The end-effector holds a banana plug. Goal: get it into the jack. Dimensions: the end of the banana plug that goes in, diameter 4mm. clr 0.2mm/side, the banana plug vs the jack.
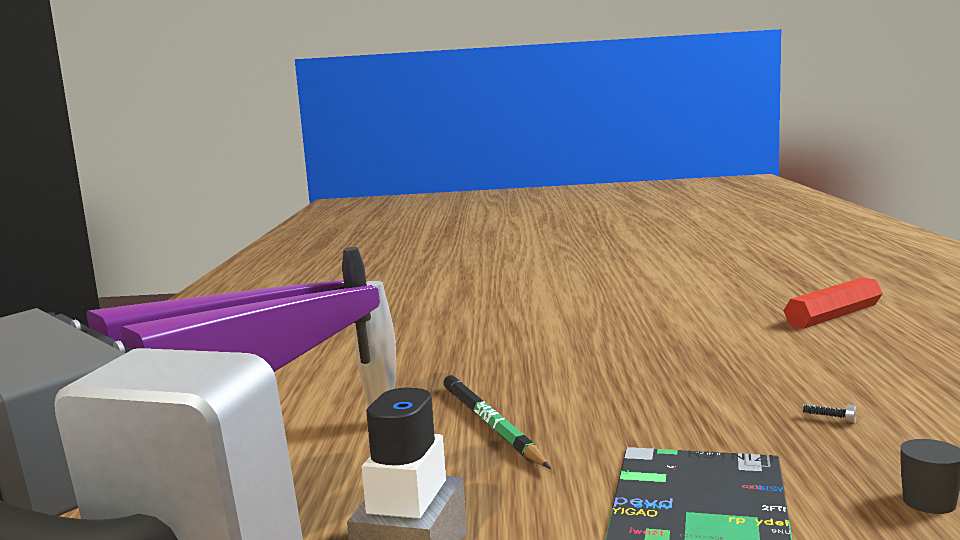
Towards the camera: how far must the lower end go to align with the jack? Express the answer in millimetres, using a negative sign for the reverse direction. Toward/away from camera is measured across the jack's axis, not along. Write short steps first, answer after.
Lower end at [365, 362], jack at [402, 405]
Gap along the axis ≈ 11.7 mm
Pushed straight in, it lands at [368, 390]
Its miss has a component of 18.2 px farther from the camera
Scale that way ≈ 0.93 px/mm
Offset = 18.2 / 0.93 = 19.6 mm
Answer: 19.6
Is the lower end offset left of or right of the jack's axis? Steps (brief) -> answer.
Lower end at [365, 362], jack at [402, 405]
Gap along the axis ≈ 11.7 mm
Pushed straight in, it lands at [368, 390]
Its miss has a component of 32.8 px left
Scale that way ≈ 2.63 px/mm
Offset = 32.8 / 2.63 = 12.5 mm
Answer: left
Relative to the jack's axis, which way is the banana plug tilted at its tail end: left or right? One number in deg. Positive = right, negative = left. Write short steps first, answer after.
Lower end at [365, 362]
30 mm back along its center line: [356, 289]
If it were straight, that would be at [359, 288]
The difference has a component of 2.9 px left
At about 2.64 px/mm, that's 2.9 / 2.64 = 1.1 mm
Its tail end leans asin(1.1 / 30) = 2° that way, so its lower end points right
Answer: -2
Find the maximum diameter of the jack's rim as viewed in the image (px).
12
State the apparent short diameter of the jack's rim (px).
4
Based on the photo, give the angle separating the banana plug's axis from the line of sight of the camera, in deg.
69
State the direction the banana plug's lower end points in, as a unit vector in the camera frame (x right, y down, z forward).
[0.09, 0.96, 0.28]
